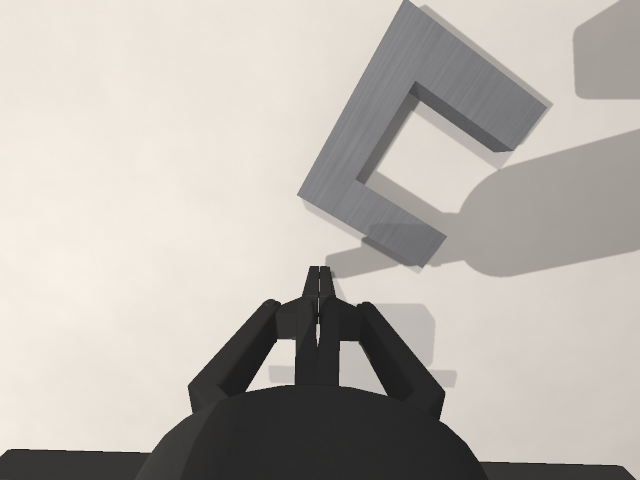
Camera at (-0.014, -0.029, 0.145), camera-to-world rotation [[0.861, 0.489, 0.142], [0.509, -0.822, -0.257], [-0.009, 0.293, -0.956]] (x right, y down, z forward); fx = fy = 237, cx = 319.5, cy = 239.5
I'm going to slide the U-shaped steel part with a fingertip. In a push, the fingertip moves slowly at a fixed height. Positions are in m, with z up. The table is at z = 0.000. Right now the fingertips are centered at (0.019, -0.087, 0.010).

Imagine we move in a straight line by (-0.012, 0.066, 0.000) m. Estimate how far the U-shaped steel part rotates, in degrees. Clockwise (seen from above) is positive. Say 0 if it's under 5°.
8

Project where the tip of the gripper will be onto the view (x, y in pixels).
(362, 173)

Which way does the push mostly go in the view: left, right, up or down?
up
